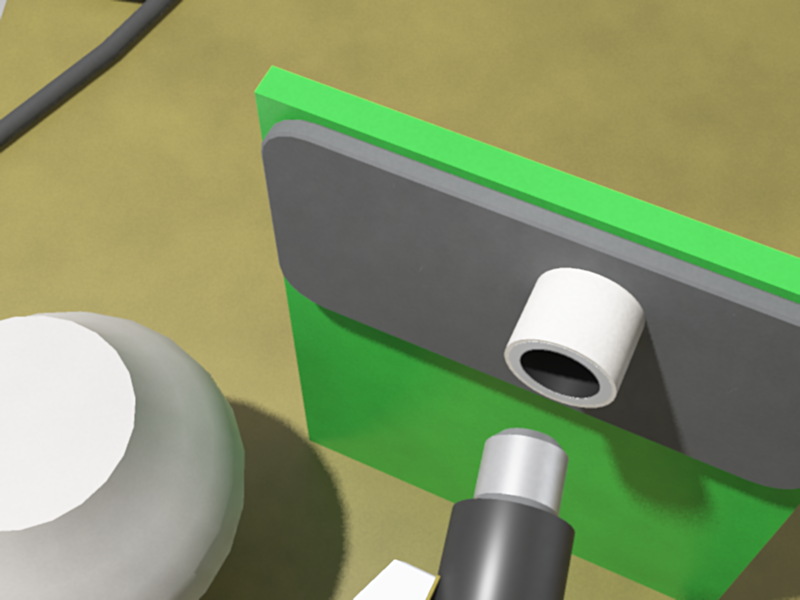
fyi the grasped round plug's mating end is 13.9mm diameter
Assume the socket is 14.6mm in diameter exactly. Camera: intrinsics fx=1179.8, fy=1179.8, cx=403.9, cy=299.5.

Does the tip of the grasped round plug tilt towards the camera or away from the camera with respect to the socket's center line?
Towards

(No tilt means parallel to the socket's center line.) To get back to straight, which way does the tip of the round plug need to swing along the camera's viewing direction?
Away from the camera

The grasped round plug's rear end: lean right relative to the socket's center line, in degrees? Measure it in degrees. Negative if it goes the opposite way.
12

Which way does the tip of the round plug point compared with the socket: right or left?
Left

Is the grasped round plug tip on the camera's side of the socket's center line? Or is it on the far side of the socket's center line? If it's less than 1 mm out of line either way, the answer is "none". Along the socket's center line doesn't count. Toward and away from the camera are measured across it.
Camera's side

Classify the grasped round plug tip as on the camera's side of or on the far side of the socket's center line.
Camera's side

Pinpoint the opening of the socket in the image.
(559, 373)

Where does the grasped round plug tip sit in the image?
(529, 440)

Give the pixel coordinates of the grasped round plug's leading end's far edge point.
(524, 450)

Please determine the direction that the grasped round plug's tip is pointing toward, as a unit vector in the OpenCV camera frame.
[0.23, -0.87, 0.44]

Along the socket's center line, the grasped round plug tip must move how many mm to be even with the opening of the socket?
14 mm

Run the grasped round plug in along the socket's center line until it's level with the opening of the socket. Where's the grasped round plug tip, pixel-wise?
(560, 369)

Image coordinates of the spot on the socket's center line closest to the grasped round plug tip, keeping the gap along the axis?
(528, 444)
